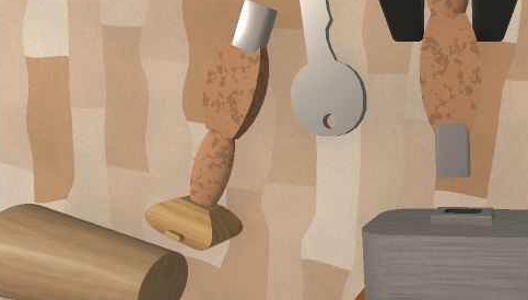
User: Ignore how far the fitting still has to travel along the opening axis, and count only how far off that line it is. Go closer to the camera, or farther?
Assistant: Closer.

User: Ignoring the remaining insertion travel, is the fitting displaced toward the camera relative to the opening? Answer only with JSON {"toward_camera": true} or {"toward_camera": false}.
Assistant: {"toward_camera": false}

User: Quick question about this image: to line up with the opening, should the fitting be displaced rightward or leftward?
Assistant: It should be displaced rightward.

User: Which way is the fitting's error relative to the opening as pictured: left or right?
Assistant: Left
